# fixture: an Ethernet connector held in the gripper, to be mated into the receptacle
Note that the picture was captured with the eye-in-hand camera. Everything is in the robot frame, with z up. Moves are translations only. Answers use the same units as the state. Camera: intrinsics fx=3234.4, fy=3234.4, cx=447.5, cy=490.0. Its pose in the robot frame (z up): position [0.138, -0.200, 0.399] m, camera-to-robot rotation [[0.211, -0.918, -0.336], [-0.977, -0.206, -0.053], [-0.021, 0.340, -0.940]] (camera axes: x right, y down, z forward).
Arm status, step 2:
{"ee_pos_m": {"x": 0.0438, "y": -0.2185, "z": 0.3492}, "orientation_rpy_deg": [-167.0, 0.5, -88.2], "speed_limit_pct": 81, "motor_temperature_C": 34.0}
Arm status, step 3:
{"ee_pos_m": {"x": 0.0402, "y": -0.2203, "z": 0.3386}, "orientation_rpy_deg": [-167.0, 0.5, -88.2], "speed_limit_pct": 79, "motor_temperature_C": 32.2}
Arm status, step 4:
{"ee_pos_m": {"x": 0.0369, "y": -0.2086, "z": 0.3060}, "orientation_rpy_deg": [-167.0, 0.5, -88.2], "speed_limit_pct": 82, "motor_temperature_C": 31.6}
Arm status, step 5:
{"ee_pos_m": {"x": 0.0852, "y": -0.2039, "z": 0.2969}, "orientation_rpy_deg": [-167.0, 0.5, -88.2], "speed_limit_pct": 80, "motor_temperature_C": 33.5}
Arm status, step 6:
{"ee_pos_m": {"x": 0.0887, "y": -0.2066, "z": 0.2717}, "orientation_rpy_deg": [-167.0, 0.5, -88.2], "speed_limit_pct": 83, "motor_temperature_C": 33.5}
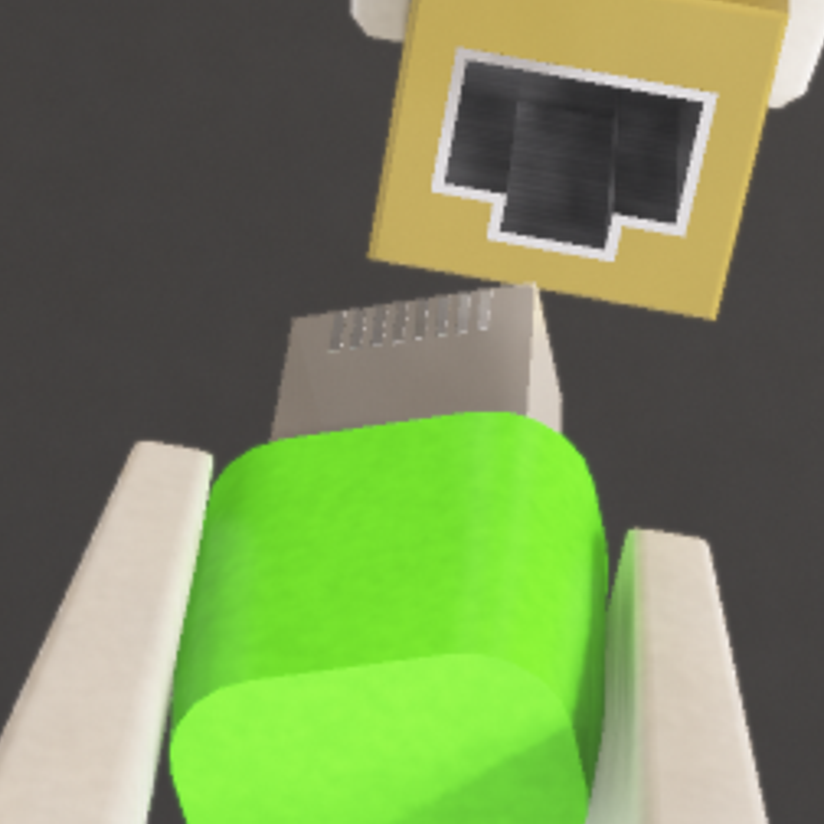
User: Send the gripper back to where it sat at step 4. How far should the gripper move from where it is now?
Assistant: {"x": -0.0518, "y": -0.0020, "z": 0.0343}
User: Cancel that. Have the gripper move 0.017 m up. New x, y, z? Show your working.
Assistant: Now at {"x": 0.0887, "y": -0.2066, "z": 0.2717}
Move by {"x": 0.0000, "y": 0.0000, "z": 0.0170}
x: 0.0887 + 0.0000 = 0.0887
y: -0.2066 + 0.0000 = -0.2066
z: 0.2717 + 0.0170 = 0.2887
Final answer: {"x": 0.0887, "y": -0.2066, "z": 0.2887}
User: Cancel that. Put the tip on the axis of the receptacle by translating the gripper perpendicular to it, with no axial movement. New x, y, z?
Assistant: {"x": 0.0924, "y": -0.2120, "z": 0.2726}
